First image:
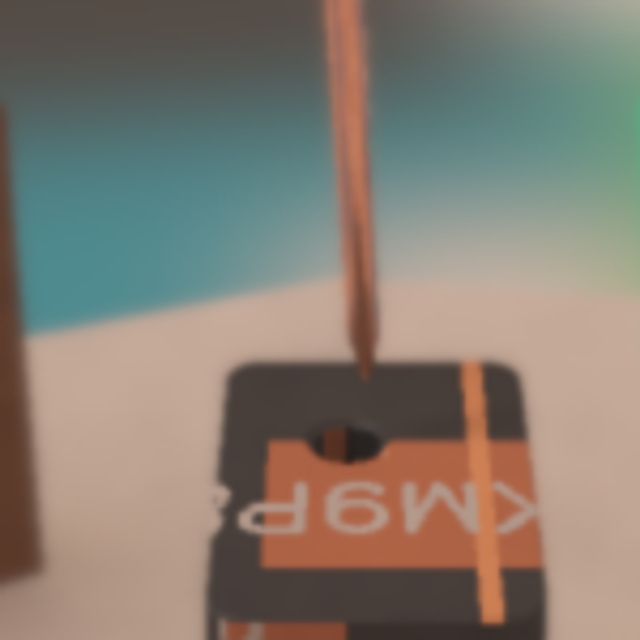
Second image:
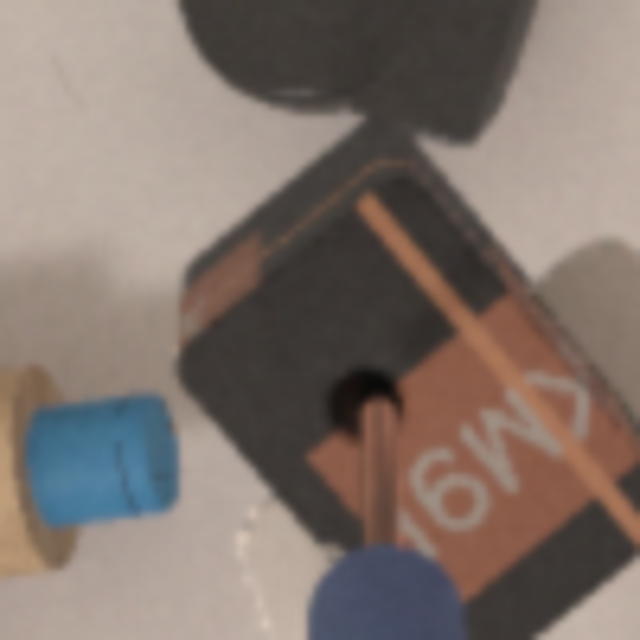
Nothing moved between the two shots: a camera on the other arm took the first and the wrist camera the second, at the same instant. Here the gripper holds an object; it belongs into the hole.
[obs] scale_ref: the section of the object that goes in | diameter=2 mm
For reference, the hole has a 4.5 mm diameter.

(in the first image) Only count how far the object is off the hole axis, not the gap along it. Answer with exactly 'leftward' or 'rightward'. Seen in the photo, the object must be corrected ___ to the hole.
leftward

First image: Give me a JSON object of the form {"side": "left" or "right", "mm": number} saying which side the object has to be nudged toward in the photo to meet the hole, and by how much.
{"side": "left", "mm": 1.1}

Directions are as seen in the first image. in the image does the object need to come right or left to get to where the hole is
left

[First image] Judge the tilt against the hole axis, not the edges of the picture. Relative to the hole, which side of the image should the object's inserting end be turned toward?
Left

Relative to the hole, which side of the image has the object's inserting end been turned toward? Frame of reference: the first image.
Right

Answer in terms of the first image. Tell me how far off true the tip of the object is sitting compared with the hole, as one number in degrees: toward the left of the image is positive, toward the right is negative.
-3°
